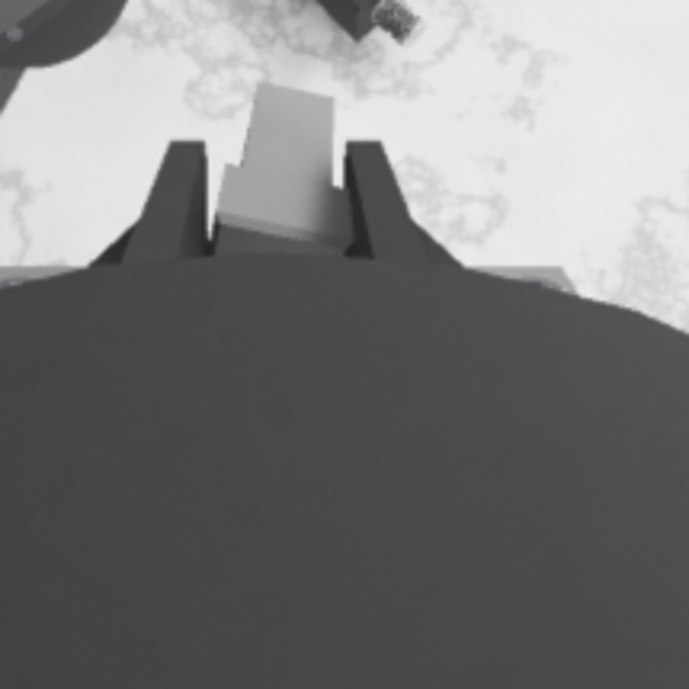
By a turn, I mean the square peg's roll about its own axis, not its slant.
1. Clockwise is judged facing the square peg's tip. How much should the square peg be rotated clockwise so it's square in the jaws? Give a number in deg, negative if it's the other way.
12

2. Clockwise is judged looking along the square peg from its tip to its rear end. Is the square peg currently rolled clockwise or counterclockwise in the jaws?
Counterclockwise
